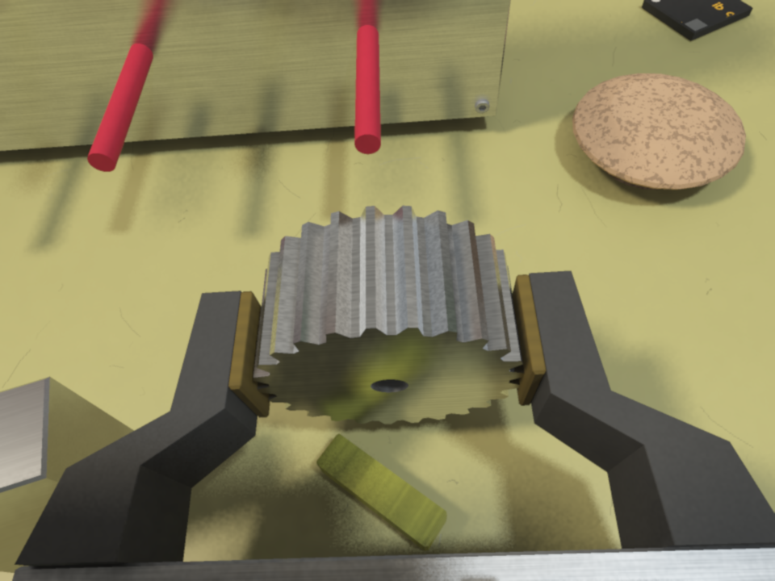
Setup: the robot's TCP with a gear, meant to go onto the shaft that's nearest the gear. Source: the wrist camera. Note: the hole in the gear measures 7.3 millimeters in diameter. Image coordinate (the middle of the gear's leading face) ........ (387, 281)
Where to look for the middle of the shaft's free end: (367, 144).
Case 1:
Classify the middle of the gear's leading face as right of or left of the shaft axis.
Right

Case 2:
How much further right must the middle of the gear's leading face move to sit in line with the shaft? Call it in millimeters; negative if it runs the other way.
-4

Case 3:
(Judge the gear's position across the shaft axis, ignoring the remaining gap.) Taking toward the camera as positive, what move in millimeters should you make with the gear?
2 mm

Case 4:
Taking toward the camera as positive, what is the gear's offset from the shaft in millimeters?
-2 mm

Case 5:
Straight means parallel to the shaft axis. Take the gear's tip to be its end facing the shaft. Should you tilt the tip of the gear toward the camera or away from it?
away
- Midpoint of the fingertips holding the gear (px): (386, 304)
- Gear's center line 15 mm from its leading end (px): (388, 344)
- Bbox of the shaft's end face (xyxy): [354, 134, 380, 154]
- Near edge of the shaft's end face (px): (367, 134)
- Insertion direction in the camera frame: [-0.02, -0.85, 0.53]
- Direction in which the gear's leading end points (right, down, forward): [-0.02, -0.86, 0.50]
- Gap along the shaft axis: 40 mm
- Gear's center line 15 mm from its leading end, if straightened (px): (388, 343)
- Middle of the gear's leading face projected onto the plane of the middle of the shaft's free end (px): (384, 149)
